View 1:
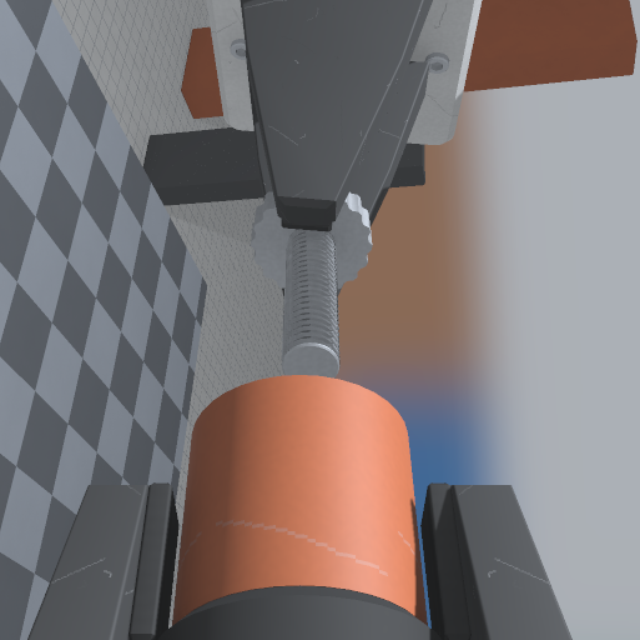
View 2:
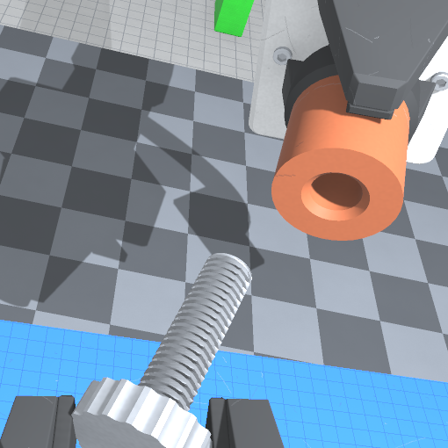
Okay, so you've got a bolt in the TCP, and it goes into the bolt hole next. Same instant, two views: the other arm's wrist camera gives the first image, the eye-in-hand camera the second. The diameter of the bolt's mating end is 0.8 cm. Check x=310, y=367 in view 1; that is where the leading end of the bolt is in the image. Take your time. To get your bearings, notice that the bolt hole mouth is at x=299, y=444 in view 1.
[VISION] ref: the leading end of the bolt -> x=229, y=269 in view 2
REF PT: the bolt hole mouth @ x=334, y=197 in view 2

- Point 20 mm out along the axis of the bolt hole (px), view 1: x=299, y=305
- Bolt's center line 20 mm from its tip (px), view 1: x=311, y=278
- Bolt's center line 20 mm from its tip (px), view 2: x=177, y=369
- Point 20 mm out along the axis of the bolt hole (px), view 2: x=319, y=284
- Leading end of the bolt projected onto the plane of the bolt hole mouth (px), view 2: x=256, y=175
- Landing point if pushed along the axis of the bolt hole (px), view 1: x=312, y=517

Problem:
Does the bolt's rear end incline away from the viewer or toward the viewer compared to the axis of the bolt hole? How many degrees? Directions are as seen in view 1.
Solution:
9° away

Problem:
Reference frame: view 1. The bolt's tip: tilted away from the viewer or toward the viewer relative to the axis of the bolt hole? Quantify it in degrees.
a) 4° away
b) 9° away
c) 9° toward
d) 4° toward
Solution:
c

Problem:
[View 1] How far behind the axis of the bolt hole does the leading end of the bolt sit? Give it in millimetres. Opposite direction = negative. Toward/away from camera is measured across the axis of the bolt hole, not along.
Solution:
14.2

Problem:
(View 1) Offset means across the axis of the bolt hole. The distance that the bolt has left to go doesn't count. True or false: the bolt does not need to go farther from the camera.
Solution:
True

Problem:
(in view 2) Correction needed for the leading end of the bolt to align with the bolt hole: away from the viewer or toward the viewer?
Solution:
Away

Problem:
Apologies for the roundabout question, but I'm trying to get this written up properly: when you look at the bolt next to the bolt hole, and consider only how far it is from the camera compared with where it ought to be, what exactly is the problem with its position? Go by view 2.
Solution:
It's too close to the camera

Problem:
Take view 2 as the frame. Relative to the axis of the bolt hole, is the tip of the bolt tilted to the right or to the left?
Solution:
Right

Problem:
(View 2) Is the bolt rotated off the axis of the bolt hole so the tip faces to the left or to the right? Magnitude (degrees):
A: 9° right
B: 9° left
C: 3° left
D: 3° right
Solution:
A
